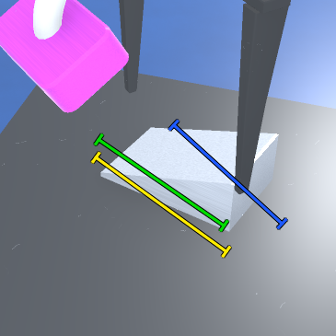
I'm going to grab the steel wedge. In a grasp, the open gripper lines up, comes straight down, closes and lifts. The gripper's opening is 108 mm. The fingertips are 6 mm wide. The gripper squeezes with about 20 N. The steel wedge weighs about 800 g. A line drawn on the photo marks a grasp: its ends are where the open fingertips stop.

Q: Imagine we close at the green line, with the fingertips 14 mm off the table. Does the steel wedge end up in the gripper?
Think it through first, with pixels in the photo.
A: Open fingertips: (98, 139) and (223, 225)
Way in: clear.
The fingers overlap it by 11 mm from their tips.
They meet a corner or a slope.
That's too steep for friction to hold.
Answer: No.
